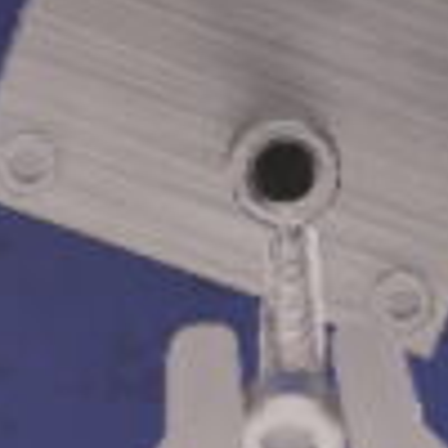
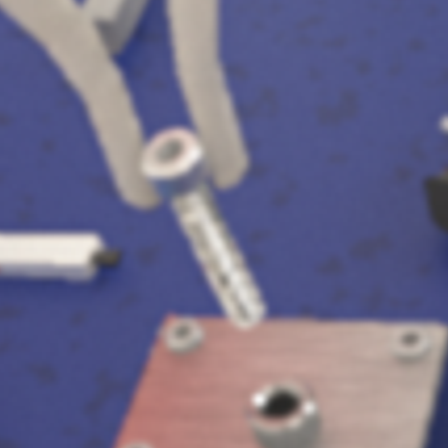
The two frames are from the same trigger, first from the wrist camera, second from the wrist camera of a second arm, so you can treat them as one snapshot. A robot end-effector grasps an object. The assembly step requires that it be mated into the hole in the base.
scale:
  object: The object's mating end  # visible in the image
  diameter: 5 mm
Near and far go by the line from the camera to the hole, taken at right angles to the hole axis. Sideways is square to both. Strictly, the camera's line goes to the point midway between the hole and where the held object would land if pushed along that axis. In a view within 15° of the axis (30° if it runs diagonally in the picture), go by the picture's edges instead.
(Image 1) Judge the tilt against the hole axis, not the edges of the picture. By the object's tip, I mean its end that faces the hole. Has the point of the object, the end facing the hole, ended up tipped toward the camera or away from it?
Toward the camera
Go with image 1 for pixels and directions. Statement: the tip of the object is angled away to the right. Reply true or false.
true
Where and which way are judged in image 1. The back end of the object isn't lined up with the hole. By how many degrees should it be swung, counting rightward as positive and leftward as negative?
+5°
